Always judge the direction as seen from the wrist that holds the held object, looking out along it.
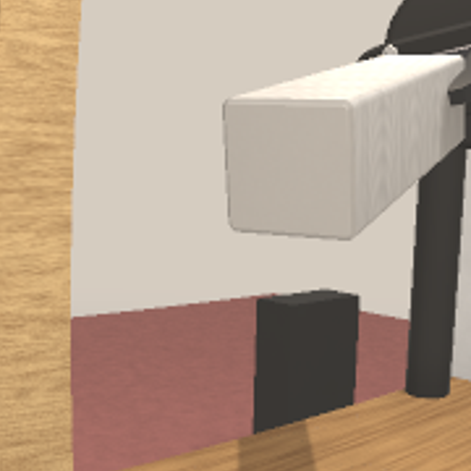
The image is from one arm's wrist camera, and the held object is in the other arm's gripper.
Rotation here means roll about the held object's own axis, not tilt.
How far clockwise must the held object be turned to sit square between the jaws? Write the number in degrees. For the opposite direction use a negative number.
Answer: +14
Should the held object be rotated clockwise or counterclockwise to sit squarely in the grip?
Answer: clockwise
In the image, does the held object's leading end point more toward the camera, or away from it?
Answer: toward
